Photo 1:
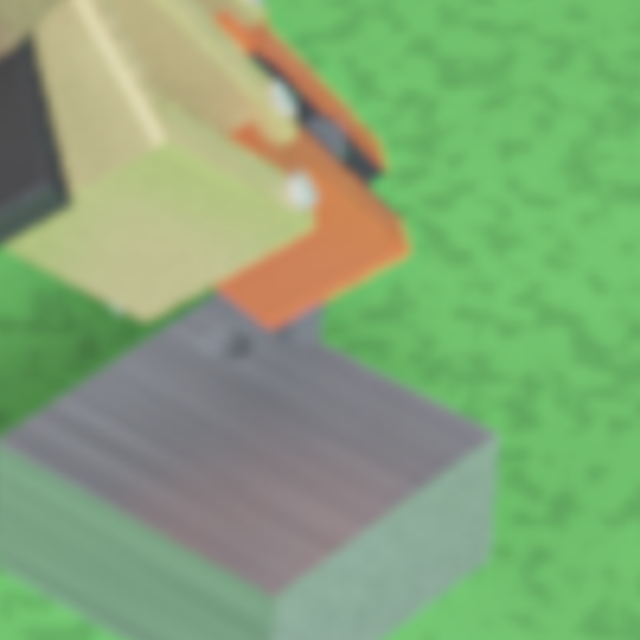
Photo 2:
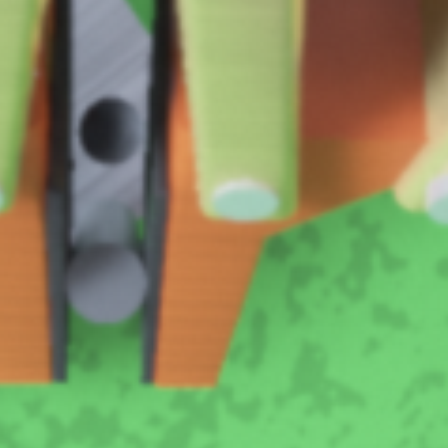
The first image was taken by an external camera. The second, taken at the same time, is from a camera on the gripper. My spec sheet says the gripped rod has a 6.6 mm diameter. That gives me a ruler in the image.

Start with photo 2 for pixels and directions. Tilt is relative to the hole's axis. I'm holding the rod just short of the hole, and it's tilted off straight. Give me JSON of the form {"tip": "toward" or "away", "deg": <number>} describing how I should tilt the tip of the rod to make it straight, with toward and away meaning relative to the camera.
{"tip": "toward", "deg": 14.5}
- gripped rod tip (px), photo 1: [299, 327]
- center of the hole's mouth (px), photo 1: [227, 344]
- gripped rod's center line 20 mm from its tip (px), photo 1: [310, 235]
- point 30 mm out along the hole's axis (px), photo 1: [232, 166]
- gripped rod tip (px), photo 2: [107, 230]
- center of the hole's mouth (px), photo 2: [110, 131]
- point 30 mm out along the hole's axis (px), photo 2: [198, 155]
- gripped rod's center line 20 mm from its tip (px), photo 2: [106, 253]
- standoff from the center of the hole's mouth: 2.2 mm
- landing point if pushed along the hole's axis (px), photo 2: [101, 227]
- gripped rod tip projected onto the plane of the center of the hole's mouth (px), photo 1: [299, 339]
